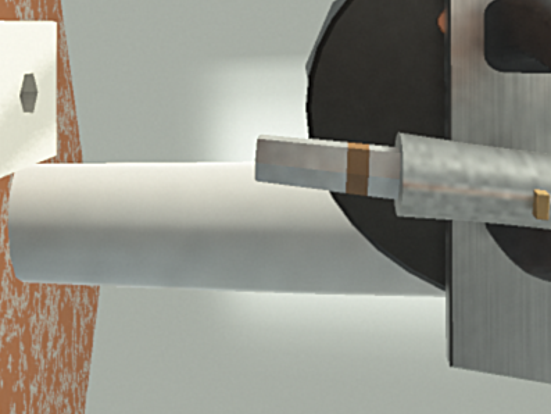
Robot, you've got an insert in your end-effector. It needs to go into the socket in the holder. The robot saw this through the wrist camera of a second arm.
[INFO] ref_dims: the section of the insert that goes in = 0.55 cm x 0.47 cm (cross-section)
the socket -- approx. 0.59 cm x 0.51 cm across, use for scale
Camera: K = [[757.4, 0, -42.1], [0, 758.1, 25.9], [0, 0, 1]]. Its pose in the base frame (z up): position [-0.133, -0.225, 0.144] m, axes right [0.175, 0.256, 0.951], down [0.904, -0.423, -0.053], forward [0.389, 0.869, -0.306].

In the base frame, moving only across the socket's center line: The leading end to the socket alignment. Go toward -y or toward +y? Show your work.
Move toward the bottom of the picture ≈ -5.7 mm, along [0.84, -0.53, -0.08]
Move away from the viewer ≈ -2.4 mm, along [0.54, 0.82, 0.18]
y: -5.7 × -0.53 + -2.4 × 0.82 = 1.1 mm
=> +y
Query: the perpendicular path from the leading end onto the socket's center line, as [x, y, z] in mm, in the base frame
[-6.1, 1.1, 0.0]
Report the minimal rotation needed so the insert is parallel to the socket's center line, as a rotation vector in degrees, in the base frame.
[1, -3, -1]
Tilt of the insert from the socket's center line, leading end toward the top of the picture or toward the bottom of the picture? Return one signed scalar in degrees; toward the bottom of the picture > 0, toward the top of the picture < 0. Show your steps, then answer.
Leading end at (257,157)
20 mm back along its center line: (474,181)
If it were straight, that would be at (475,174)
The difference has a component of 7.9 px toward the bottom of the picture
At about 10.38 px/mm, that's 7.9 / 10.38 = 0.8 mm
Its tail end leans asin(0.8 / 20) = 2° that way, so its leading end points toward the top of the picture
=> -2
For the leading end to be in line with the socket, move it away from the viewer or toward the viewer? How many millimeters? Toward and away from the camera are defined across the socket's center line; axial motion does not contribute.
toward, 2.4 mm
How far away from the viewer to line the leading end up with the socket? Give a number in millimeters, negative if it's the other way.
-2.4
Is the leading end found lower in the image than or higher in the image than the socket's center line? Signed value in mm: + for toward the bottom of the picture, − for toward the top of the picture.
5.7
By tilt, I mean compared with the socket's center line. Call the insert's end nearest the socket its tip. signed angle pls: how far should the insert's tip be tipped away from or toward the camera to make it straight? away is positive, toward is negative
+2°
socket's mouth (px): (28,93)
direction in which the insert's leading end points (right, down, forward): [-0.89, -0.04, 0.45]
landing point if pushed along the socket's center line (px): (34,140)
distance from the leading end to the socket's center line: 6.2 mm
